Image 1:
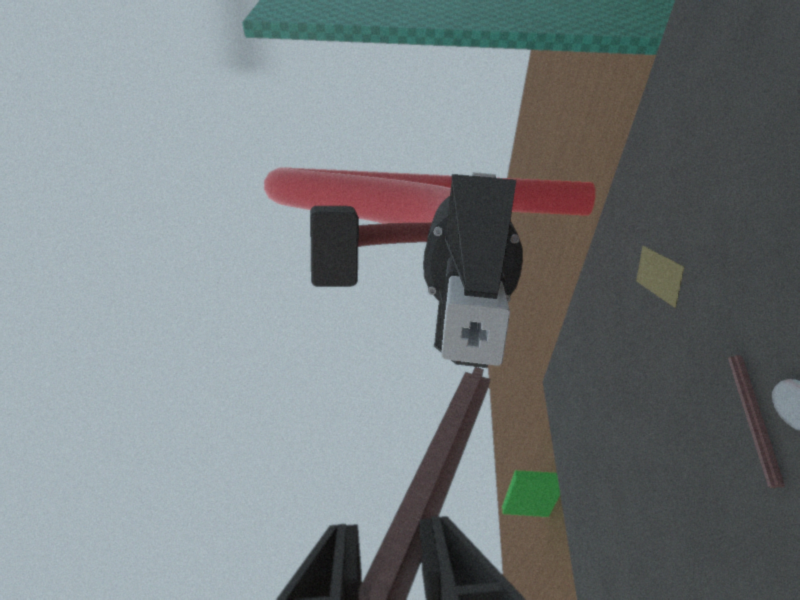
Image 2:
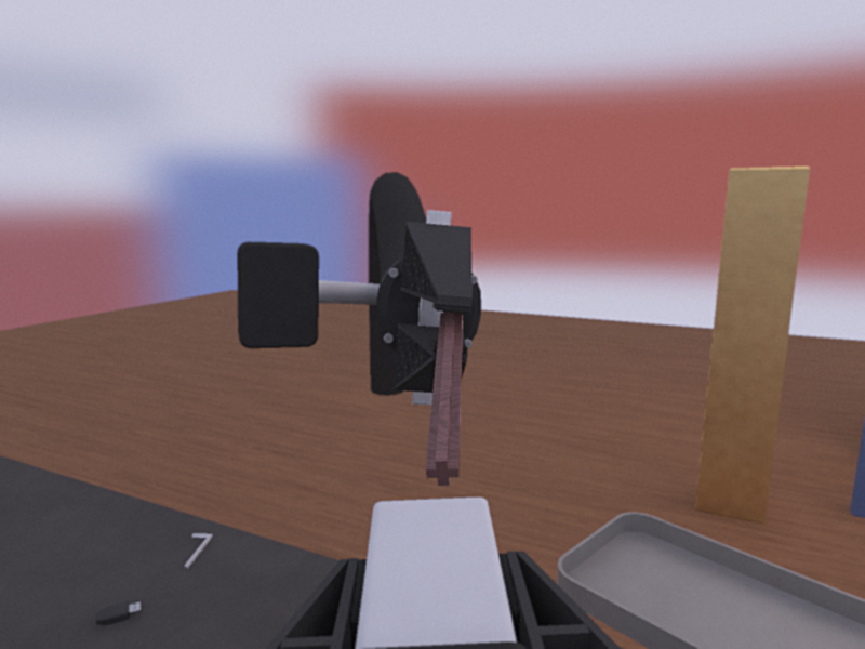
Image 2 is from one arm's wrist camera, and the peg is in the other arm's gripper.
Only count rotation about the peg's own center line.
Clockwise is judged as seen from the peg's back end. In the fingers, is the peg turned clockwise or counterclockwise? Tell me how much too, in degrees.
Clockwise, 9°
